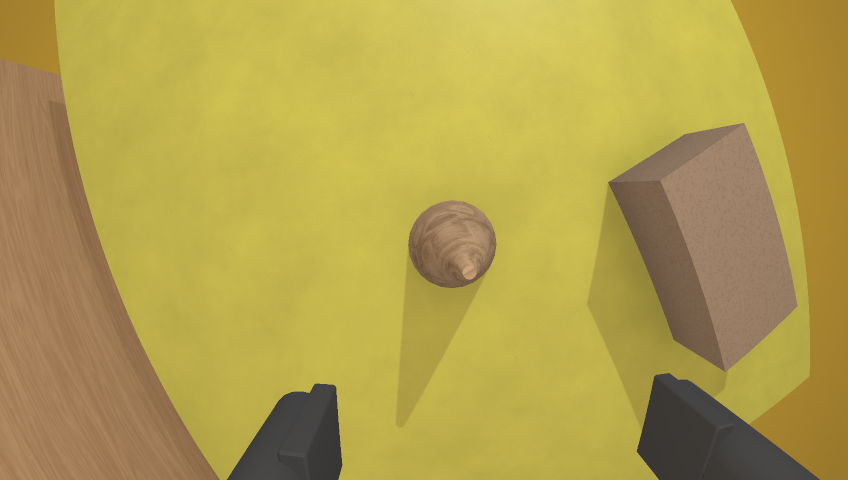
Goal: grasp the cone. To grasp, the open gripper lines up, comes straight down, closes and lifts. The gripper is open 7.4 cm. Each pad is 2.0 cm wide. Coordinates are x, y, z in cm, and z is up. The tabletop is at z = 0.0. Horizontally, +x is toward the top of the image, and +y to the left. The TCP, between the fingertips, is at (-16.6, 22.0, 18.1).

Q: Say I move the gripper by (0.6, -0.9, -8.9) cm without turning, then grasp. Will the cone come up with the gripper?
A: No
